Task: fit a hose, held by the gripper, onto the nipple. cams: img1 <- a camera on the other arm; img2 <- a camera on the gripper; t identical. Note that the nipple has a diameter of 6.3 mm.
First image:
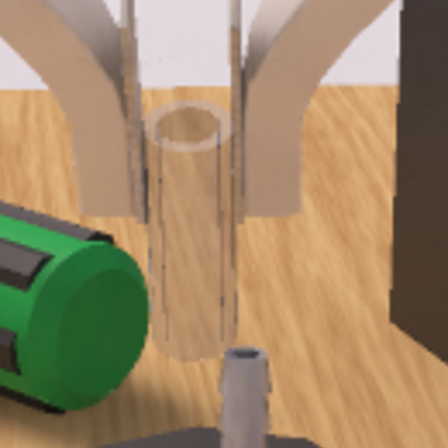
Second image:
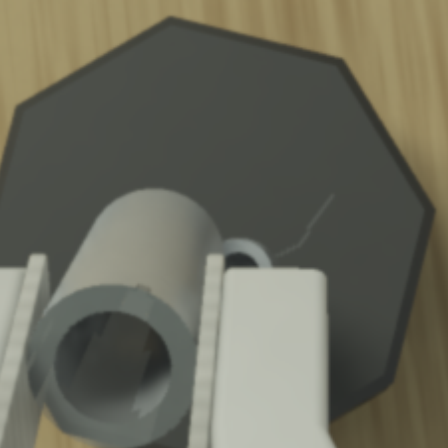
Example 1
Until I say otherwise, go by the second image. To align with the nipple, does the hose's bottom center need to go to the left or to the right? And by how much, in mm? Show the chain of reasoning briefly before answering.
Bottom at (155, 255), nipple at (238, 273)
Gap along the axis ≈ 1.7 mm
Pushed straight on, it lands at (157, 258)
Its miss has a component of 81.1 px to the left
Scale that way ≈ 13.79 px/mm
Offset = 81.1 / 13.79 = 5.9 mm
=> right, 5.9 mm
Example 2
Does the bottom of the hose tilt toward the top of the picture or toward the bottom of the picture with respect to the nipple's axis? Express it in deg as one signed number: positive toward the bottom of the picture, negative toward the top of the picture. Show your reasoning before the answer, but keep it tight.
Bottom at (155, 255)
20 mm back along its center line: (128, 326)
If it were straight, that would be at (133, 216)
The difference has a component of 107.7 px toward the bottom of the picture
At about 16.11 px/mm, that's 107.7 / 16.11 = 6.7 mm
Its rear end leans asin(6.7 / 20) = 20° that way, so its bottom points toward the top of the picture
=> -20
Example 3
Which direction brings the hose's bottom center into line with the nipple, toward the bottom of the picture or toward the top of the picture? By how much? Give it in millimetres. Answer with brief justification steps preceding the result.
Bottom at (155, 255), nipple at (238, 273)
Gap along the axis ≈ 1.7 mm
Pushed straight on, it lands at (157, 258)
Its miss has a component of 15.0 px toward the top of the picture
Scale that way ≈ 13.64 px/mm
Offset = 15.0 / 13.64 = 1.1 mm
=> down, 1.1 mm
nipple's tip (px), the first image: (245, 353)
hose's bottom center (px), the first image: (194, 335)
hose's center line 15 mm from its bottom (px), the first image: (191, 231)
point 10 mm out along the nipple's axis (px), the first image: (246, 271)
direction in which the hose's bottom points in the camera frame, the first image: [0.03, 0.76, 0.65]
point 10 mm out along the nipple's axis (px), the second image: (234, 257)
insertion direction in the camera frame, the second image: [-0.02, 0.07, 1.00]
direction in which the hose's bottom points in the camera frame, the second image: [0.00, -0.26, 0.96]
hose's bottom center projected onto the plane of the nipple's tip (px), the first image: (194, 349)
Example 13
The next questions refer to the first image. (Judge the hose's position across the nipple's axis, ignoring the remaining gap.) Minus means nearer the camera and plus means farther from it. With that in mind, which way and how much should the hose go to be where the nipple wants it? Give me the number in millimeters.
-1.2 mm
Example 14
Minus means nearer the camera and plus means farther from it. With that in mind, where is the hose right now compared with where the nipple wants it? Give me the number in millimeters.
+1.2 mm
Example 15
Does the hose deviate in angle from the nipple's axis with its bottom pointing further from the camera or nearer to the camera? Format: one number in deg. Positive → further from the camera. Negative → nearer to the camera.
19
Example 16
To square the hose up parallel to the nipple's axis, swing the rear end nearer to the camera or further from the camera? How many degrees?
further, 19°
